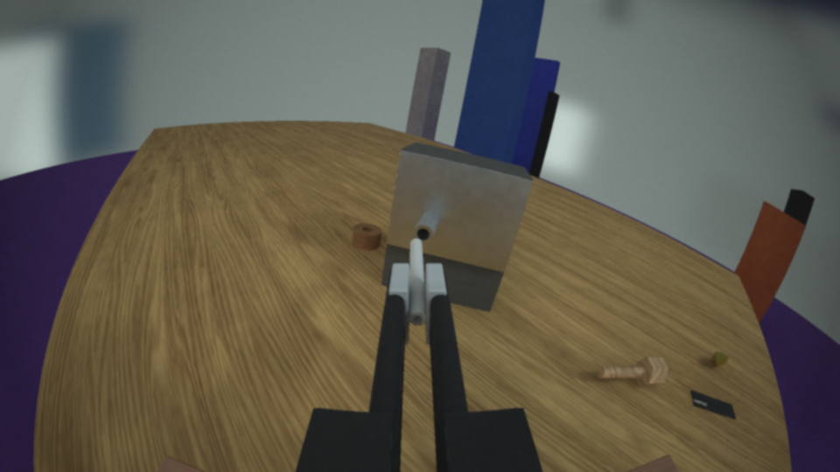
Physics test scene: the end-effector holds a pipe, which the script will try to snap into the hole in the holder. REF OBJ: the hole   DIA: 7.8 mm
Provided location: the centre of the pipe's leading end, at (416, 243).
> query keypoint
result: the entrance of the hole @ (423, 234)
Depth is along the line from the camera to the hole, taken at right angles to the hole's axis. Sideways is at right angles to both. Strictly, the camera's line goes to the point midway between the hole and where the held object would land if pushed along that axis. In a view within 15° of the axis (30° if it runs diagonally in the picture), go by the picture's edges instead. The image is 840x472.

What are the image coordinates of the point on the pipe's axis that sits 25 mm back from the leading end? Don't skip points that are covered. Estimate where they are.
(416, 265)
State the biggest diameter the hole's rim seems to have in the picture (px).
13
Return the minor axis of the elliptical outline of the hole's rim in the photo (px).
12
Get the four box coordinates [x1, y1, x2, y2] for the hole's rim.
[416, 228, 429, 240]
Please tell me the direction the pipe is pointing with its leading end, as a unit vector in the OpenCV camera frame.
[-0.02, -0.38, 0.93]
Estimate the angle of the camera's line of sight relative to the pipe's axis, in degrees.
24
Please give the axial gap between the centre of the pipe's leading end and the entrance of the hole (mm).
19.6
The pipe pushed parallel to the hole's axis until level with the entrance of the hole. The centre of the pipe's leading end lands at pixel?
(422, 230)
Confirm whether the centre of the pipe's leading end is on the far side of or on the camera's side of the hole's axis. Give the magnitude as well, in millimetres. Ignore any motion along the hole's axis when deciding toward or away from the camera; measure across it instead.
2.2 mm to the camera's side
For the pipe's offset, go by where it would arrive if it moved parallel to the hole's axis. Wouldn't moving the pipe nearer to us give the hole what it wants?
No
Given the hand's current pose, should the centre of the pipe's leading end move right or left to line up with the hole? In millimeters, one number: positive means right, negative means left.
1.2
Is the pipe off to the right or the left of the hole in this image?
The left
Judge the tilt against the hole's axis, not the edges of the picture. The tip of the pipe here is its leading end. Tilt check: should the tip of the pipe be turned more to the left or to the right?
right
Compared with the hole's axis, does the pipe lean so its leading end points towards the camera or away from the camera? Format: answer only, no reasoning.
Away
